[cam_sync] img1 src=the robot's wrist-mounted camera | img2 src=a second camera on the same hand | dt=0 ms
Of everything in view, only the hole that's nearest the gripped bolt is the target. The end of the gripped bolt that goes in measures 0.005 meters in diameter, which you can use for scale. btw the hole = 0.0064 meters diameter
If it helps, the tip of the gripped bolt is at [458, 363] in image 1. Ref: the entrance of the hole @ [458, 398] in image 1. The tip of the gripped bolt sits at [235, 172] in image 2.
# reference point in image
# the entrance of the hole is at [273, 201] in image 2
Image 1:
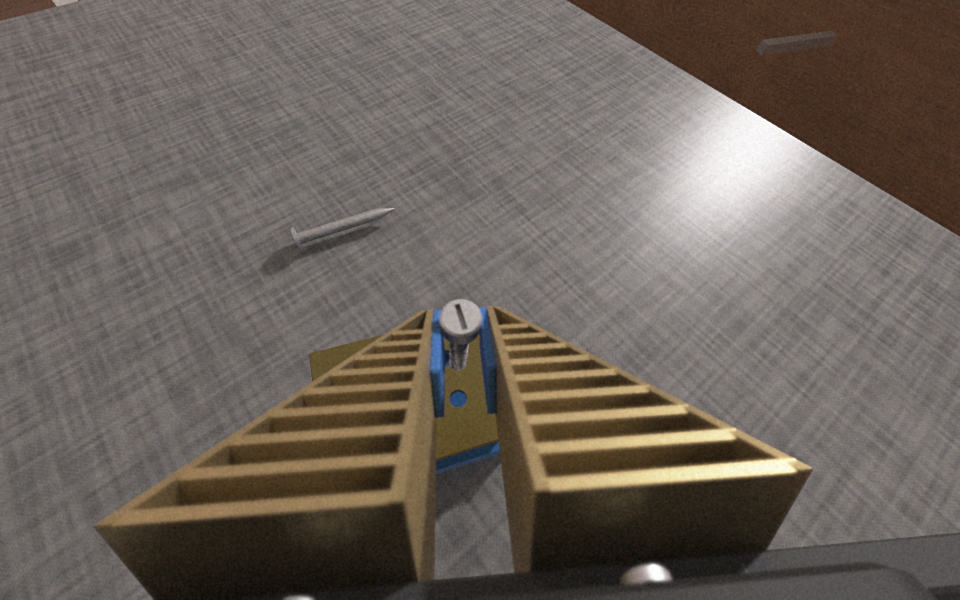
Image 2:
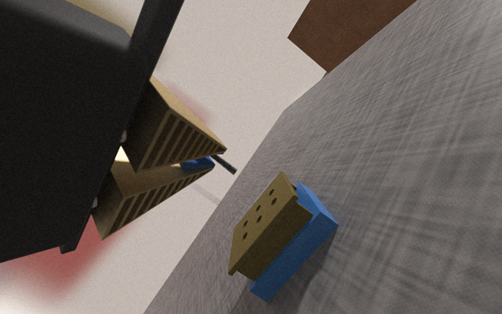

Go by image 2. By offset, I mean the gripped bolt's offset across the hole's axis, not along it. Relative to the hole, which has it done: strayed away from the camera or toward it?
away
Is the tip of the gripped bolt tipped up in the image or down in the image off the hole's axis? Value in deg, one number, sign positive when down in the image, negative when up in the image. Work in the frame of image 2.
2
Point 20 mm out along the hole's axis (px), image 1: [457, 381]
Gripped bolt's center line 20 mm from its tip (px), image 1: [459, 335]
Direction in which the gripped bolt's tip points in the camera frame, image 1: [-0.07, 0.48, 0.87]
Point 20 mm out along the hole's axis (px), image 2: [249, 184]
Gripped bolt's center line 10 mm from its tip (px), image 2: [223, 162]
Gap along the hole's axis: 32 mm
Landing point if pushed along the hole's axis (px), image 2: [274, 199]
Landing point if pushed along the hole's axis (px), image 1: [458, 393]
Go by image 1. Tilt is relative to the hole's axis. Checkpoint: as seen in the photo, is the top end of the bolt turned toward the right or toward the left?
right
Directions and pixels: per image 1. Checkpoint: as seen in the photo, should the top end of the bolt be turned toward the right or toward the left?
left
